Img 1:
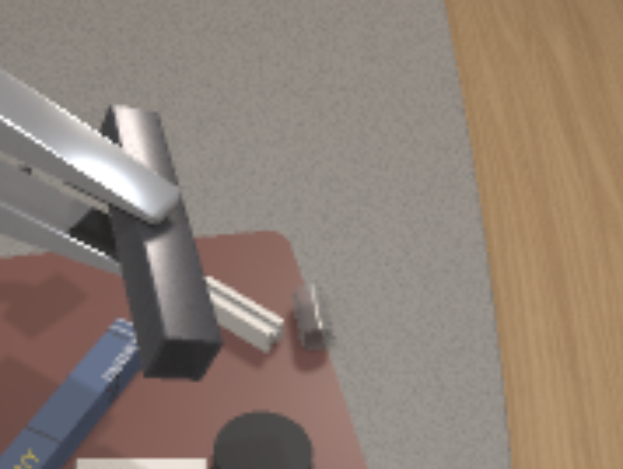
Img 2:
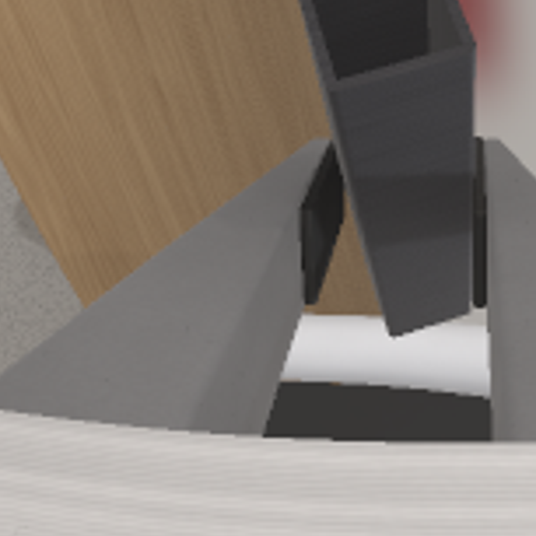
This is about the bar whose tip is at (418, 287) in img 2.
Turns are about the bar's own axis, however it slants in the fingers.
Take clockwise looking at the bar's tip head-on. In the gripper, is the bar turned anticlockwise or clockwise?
Clockwise
